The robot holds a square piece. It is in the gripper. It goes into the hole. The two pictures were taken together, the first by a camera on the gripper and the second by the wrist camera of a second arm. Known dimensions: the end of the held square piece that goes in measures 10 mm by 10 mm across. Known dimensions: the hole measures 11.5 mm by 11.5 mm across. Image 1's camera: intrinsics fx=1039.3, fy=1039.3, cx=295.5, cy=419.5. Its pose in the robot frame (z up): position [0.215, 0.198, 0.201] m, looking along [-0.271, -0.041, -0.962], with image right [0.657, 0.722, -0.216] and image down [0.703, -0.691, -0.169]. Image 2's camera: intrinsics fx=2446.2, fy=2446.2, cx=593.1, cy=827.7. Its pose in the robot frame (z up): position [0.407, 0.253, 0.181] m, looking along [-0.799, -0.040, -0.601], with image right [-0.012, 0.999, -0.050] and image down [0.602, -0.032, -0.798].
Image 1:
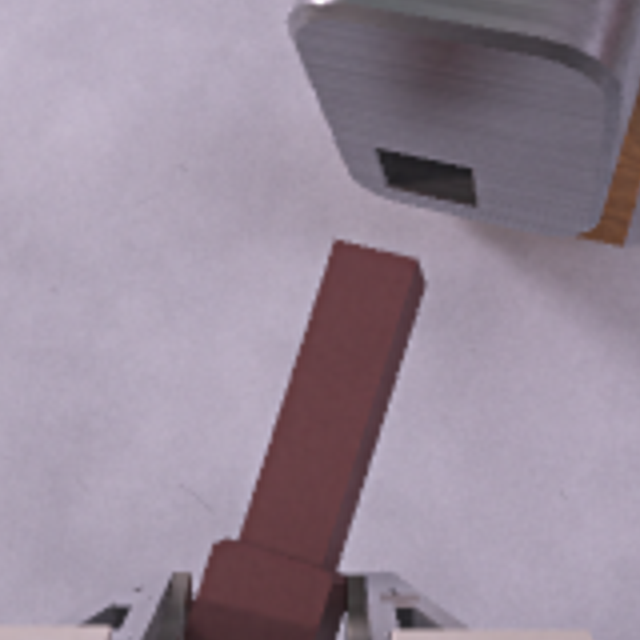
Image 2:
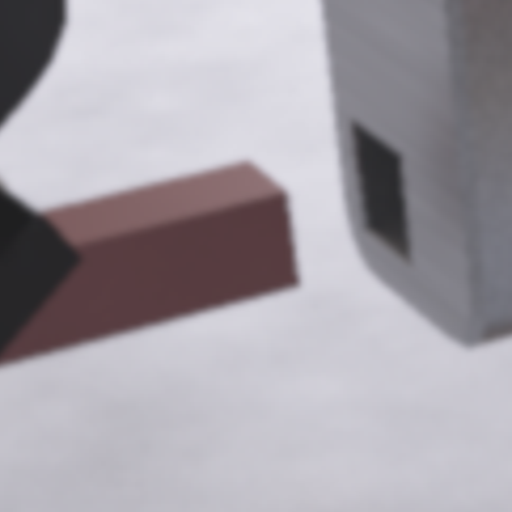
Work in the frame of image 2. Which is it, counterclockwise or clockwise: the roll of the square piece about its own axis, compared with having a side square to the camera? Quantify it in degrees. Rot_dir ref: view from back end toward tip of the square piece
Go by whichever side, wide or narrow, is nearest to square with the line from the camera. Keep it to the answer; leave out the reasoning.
Clockwise, 23.7°
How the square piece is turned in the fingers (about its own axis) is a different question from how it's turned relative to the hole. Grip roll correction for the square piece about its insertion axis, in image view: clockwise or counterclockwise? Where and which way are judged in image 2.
clockwise
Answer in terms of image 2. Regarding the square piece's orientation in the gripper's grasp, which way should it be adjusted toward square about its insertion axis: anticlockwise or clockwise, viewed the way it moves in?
Clockwise
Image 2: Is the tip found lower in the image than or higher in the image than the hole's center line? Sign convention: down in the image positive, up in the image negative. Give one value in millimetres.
0.2
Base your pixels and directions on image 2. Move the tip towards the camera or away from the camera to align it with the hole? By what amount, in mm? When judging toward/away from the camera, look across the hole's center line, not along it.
Towards, 2.7 mm
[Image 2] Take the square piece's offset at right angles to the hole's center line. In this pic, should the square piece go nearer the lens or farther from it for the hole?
Nearer
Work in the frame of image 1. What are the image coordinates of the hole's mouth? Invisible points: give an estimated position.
[426, 178]
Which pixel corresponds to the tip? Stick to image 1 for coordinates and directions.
[381, 262]
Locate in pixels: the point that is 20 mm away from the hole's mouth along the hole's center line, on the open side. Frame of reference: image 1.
[376, 337]
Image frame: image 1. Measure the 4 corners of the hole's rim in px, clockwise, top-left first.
[373, 148], [470, 169], [475, 206], [386, 186]
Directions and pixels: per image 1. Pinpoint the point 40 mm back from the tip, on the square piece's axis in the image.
[279, 585]
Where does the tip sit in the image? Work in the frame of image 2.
[274, 223]
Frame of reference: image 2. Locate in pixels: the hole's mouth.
[381, 193]
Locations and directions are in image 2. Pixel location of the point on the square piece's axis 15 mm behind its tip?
[134, 259]
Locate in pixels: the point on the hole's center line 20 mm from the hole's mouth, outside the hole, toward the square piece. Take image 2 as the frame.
[196, 240]
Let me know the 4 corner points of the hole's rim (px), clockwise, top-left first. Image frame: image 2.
[351, 121], [399, 156], [410, 266], [363, 228]
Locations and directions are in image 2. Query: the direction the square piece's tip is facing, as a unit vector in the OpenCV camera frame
[0.87, -0.33, 0.36]
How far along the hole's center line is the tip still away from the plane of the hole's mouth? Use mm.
10.8 mm
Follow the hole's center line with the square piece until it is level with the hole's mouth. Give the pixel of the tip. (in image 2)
[372, 198]
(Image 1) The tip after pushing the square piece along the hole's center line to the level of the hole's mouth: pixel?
[408, 178]
